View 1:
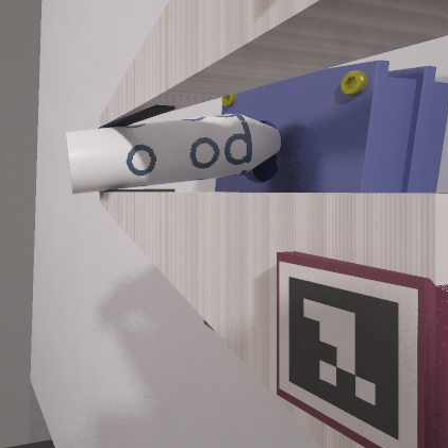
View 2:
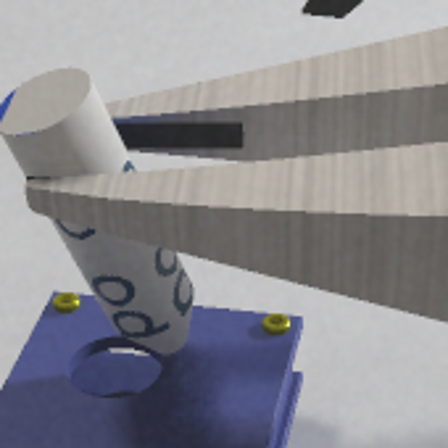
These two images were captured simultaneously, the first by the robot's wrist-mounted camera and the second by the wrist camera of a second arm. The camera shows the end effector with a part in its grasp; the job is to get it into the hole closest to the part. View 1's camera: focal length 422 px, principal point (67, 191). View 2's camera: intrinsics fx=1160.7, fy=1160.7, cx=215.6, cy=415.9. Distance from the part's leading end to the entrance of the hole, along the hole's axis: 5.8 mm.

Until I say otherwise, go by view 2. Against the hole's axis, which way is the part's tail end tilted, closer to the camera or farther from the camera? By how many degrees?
closer, 3 degrees

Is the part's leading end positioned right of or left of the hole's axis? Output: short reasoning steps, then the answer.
Tip at (171, 341), hole at (114, 366)
Gap along the axis ≈ 5.8 mm
Pushed straight in, it lands at (173, 360)
Its miss has a component of 58.5 px right
Scale that way ≈ 4.33 px/mm
Offset = 58.5 / 4.33 = 13.5 mm
So: right

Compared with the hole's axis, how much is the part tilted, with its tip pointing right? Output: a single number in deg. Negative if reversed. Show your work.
Tip at (171, 341)
50 mm back along its center line: (80, 170)
If it were straight, that would be at (153, 146)
The difference has a component of 75.7 px left
At about 5.05 px/mm, that's 75.7 / 5.05 = 15.0 mm
Its tail end leans asin(15.0 / 50) = 17° that way, so its tip points right
So: 17
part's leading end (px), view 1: (274, 140)
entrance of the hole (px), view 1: (259, 152)
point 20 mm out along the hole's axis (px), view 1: (211, 150)
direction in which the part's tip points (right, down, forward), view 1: [0.99, -0.11, 0.01]
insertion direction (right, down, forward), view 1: [0.96, 0.00, 0.29]
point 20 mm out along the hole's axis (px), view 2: (105, 296)
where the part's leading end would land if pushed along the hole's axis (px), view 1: (289, 141)
